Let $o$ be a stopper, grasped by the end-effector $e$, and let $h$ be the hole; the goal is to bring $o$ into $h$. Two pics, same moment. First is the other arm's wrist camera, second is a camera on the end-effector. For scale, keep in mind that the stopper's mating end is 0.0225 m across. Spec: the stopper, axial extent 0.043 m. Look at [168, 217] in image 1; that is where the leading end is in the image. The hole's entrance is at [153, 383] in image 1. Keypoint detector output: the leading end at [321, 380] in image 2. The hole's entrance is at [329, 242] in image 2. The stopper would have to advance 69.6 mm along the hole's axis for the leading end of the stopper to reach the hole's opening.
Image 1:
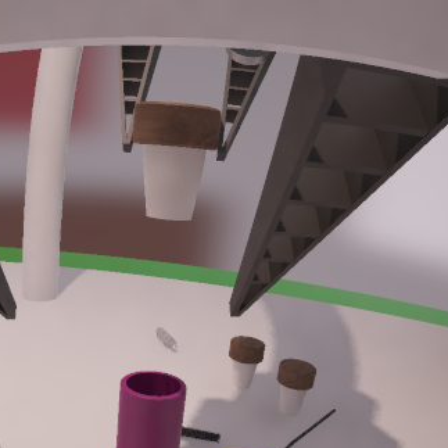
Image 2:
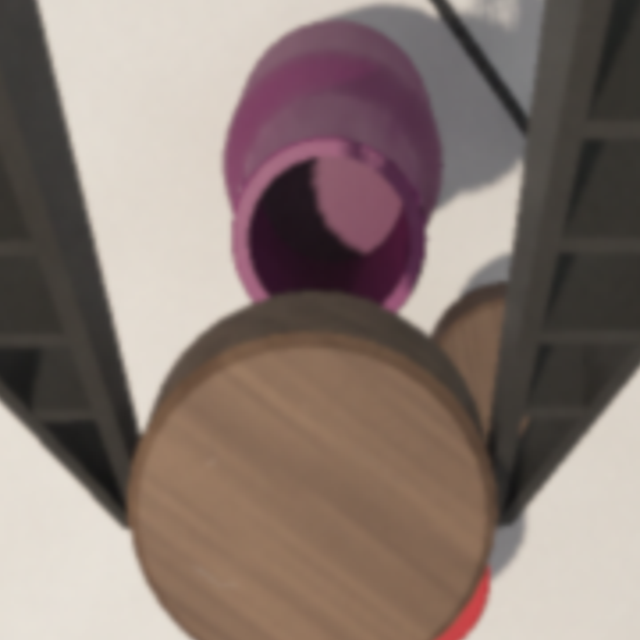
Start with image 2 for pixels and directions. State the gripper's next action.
It's lined up and straight, so slide it straight in.
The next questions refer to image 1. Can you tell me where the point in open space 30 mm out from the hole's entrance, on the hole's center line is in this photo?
[160, 315]
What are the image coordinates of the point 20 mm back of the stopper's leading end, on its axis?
[173, 165]
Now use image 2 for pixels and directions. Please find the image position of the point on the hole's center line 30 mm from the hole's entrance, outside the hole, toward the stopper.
[326, 293]
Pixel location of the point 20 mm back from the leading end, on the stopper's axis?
[317, 439]
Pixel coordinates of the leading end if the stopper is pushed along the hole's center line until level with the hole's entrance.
[328, 241]
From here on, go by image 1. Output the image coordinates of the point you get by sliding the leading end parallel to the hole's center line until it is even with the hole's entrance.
[153, 383]
